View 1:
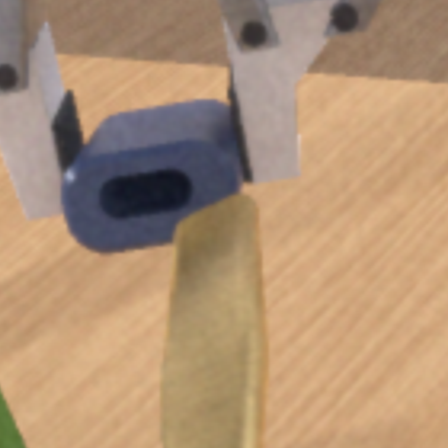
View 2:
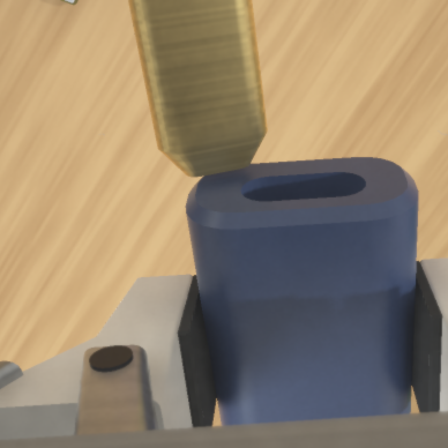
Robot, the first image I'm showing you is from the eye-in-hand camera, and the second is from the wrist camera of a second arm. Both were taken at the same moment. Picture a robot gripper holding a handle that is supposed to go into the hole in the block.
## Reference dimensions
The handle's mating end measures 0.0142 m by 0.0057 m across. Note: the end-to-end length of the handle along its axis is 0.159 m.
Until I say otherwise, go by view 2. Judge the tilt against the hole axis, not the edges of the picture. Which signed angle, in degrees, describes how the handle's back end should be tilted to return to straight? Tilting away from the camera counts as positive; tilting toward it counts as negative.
-5°

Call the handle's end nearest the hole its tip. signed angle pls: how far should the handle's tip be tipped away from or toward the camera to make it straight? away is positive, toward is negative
+5°

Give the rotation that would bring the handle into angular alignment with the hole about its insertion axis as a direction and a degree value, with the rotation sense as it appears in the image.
clockwise 17 deg

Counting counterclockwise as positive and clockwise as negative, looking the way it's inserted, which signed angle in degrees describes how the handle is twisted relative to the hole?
17°

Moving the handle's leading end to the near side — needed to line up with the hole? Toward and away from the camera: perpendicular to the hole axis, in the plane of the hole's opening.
yes

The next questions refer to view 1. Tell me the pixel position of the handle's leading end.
[216, 213]

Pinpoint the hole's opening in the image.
[145, 194]

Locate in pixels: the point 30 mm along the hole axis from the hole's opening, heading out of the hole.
[124, 247]

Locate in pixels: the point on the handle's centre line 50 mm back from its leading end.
[214, 344]

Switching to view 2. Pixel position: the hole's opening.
[303, 186]

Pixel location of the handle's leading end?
[218, 168]

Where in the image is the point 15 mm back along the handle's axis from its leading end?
[199, 48]

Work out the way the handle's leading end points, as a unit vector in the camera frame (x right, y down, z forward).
[0.09, 0.87, 0.49]

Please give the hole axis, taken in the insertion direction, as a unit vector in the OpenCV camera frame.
[0.05, 0.83, 0.55]

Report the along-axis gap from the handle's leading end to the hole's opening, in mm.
1.0 mm

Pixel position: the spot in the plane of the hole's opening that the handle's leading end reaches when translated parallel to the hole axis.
[219, 175]

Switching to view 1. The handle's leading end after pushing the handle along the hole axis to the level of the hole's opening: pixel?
[217, 212]

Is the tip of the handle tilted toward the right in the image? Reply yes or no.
no
